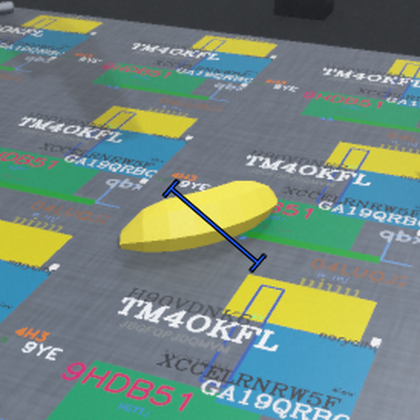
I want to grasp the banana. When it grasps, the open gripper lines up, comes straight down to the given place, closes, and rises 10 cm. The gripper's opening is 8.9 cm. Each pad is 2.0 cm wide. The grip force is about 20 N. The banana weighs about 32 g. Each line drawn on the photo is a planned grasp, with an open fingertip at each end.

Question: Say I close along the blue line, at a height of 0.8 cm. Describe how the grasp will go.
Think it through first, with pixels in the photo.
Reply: Open fingertips: (170, 188) and (257, 262)
Way in: clear.
The fingers overlap it by 1.6 cm from their tips.
Width at the pads: 2.7 cm
Once gripped, the pads press on it head-on.
Weight: about 32 g
Center of mass: (207, 215), 0.2 cm horizontally from the middle of where it's gripped
The pads can hold that.
Answer: It's held firmly, and lifts cleanly.
